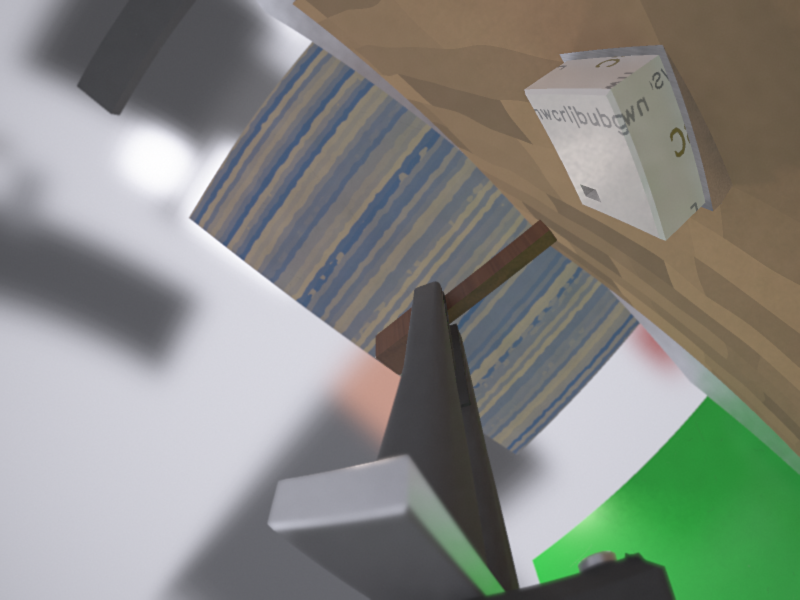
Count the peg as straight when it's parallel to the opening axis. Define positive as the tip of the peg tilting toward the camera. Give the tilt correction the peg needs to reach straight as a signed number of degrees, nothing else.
-13.3
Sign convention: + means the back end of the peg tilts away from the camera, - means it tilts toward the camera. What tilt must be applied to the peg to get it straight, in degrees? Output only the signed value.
-13.3
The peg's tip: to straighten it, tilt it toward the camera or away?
Away, by 13.3°.
